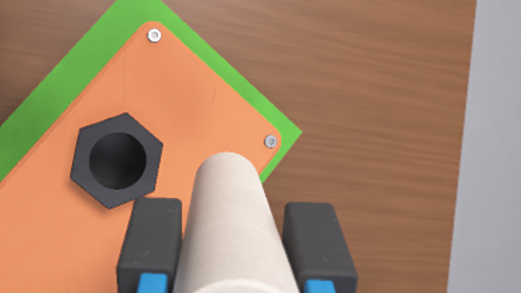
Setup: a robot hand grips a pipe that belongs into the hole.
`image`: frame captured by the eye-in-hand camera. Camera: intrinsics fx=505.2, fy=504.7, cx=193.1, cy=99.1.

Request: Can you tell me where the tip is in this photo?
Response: x=226, y=184

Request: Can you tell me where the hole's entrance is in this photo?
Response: x=118, y=160

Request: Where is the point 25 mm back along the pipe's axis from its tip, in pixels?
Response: x=228, y=211

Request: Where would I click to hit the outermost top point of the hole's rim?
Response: x=118, y=132

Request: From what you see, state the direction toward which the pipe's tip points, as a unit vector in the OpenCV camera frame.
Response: [0.05, -0.08, 1.00]

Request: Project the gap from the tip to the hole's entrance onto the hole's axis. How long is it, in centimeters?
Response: Unclear from nearly end-on: roughly 2.00 to 3.80 cm. A look from the side would help.

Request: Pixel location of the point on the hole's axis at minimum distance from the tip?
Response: x=131, y=172

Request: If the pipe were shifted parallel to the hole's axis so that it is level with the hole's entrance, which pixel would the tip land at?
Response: x=196, y=170

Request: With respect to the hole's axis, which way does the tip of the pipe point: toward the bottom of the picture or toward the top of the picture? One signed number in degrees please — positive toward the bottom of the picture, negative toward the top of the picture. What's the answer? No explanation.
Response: -6

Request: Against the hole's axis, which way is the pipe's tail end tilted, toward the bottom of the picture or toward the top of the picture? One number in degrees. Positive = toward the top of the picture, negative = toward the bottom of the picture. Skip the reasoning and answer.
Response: -6

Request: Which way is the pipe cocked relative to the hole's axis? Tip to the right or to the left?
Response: Right

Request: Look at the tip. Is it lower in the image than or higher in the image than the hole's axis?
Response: Lower
